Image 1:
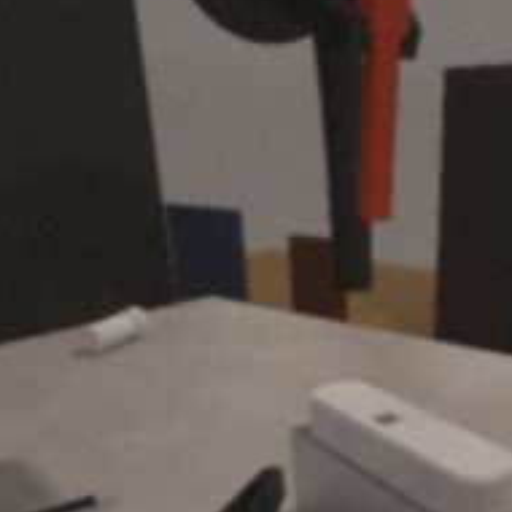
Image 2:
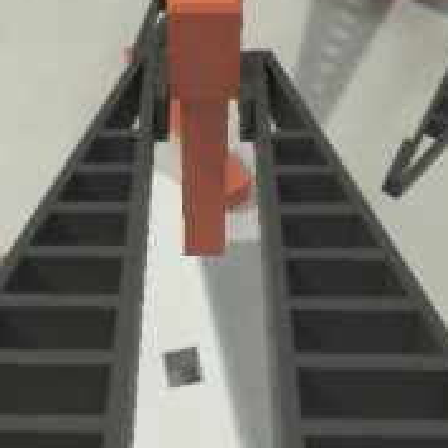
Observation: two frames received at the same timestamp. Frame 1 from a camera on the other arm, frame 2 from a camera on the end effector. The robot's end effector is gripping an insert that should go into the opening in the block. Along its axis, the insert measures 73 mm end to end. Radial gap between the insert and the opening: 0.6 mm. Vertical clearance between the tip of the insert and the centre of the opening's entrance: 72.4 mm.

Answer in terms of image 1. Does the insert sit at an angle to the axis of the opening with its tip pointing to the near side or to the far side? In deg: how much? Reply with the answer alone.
5 degrees to the far side
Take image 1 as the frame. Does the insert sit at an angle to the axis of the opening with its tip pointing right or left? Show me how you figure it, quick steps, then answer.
Tip at [375, 219]
50 mm back along its center line: [382, 38]
If it were straight, that would be at [374, 39]
The difference has a component of 7.7 px right
At about 3.46 px/mm, that's 7.7 / 3.46 = 2.2 mm
Its tail end leans asin(2.2 / 50) = 3° that way, so its tip points left
=> Left
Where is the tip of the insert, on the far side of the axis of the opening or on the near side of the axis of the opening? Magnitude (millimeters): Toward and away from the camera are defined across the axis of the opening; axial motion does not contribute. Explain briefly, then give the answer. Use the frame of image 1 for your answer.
Image 1: tip at [375, 219], opening at [385, 418]
Image 2: tip at [204, 237], opening at [183, 366]
Let g be the gap along the axis, d the offset away from image 1's camera, and s the offset to the right in image 1
s ≈ -3.7 mm
In image 1 it looks 64.9 mm out along the axis: 0.92 g + 0.4 d = 64.9
In image 2 it looks 24.0 mm out along the axis: 0.32 g - 0.84 d + 0.45 s = 24.0
Solving: g = 71.9 mm, d = -3.2 mm
=> 3.2 mm to the near side
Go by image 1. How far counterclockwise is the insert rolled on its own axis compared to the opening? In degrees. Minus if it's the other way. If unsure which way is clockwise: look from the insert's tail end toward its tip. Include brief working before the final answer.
Across its tip, its midline runs from [364, 219] to [386, 218]
Matched to the opening, that would run from [365, 220] to [384, 218]
So it's rolled about 12° clockwise
=> -12
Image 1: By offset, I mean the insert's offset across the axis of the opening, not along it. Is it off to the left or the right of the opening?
left
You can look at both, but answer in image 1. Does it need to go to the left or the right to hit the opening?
right
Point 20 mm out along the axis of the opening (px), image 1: [386, 368]
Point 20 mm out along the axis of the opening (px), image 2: [182, 338]
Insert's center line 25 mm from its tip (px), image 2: [204, 166]
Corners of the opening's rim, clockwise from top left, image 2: [162, 352], [197, 345], [204, 380], [169, 388]
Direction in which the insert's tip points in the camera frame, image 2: [0.02, 0.69, 0.72]
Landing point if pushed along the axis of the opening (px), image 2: [202, 361]
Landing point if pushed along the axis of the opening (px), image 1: [376, 421]
